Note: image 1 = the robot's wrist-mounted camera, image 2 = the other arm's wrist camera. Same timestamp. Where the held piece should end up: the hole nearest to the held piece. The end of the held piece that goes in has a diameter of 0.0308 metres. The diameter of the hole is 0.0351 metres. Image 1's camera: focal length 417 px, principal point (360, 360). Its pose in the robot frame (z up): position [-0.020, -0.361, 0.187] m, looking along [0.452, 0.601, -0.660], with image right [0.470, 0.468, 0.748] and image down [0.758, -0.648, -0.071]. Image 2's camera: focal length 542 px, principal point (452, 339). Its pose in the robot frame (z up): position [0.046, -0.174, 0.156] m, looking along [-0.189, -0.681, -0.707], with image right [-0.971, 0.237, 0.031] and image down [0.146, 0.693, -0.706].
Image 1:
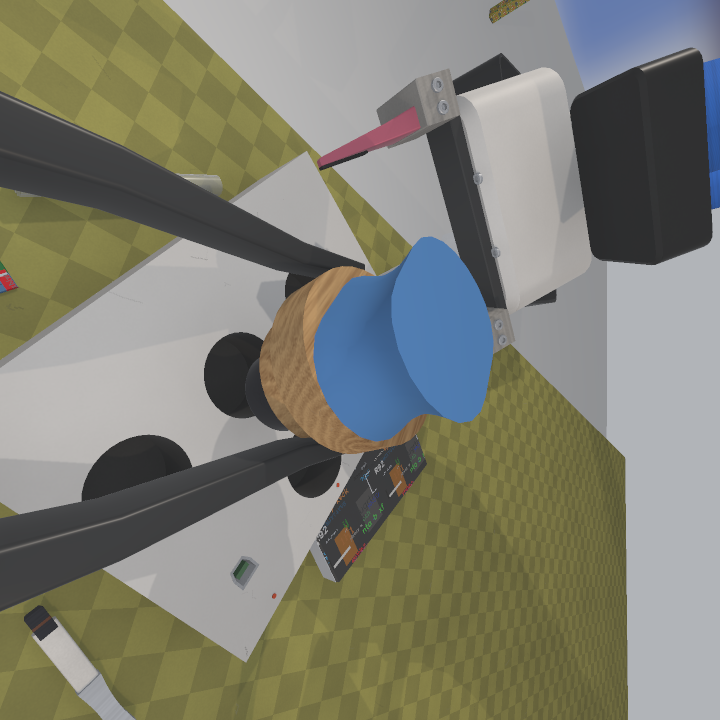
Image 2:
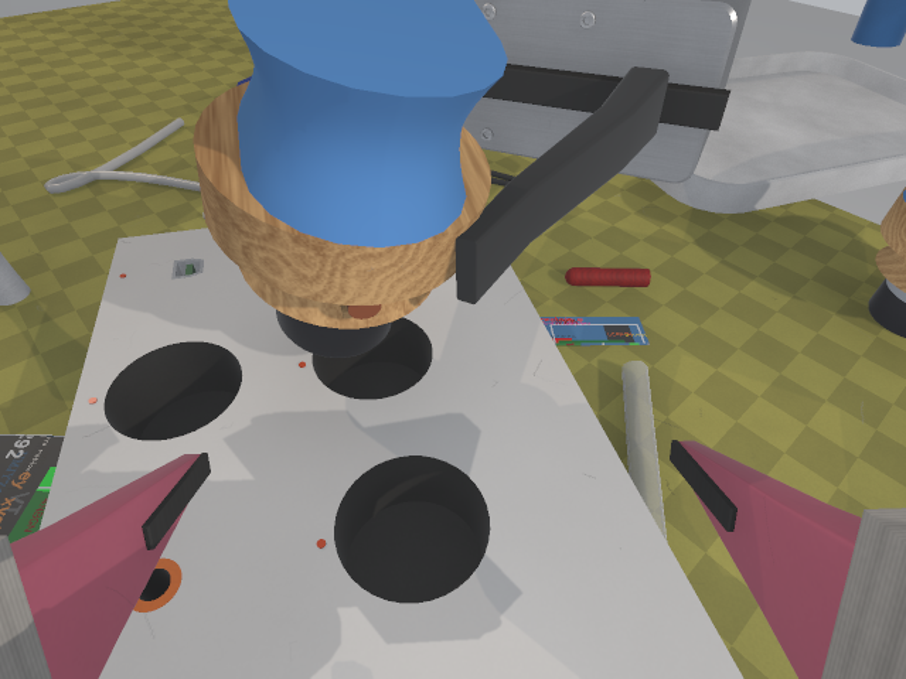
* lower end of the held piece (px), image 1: (278, 392)
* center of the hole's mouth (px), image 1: (244, 375)
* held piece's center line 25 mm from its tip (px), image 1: (320, 375)
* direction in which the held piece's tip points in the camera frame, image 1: [-0.72, 0.29, 0.63]
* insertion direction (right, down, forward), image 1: [-0.75, 0.07, 0.66]
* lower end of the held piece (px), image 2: (335, 314)
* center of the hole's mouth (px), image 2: (373, 352)
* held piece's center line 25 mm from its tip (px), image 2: (342, 246)
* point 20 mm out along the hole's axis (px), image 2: (367, 301)
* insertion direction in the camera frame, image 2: [-0.03, 0.71, 0.71]
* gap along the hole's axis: 15.6 mm
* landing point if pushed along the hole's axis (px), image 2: (342, 354)
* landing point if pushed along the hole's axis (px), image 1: (254, 393)

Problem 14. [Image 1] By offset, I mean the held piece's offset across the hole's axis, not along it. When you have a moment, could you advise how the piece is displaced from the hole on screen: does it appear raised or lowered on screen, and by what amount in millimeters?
Lowered, 7.7 mm

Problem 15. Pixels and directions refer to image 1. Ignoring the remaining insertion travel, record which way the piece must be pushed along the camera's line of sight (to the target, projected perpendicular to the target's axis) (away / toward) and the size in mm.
Toward, 4.6 mm

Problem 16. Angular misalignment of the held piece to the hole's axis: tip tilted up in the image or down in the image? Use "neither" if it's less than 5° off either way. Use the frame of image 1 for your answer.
down

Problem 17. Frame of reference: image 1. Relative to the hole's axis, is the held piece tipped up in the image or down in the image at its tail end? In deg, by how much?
up, 12.8°

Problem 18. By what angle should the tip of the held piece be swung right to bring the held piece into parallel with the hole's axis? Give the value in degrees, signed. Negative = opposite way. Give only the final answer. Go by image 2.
9.9

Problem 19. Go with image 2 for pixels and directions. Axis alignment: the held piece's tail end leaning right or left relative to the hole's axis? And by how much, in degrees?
right, 9.9°
